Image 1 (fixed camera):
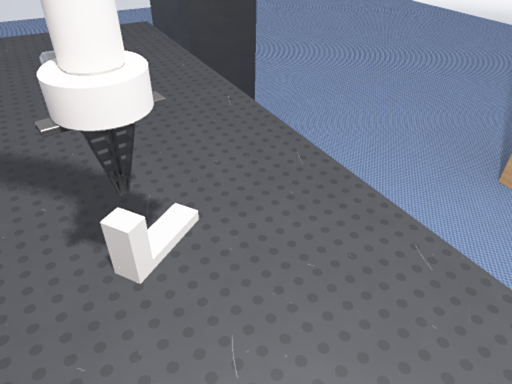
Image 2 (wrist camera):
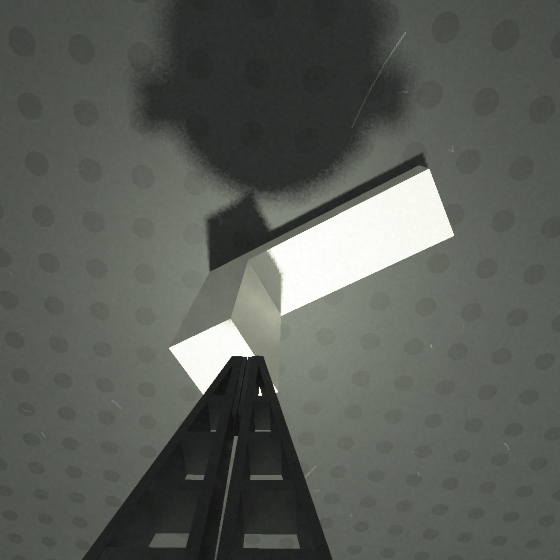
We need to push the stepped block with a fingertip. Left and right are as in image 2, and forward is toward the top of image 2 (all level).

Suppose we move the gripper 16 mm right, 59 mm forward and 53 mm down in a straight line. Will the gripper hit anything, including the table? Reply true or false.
false
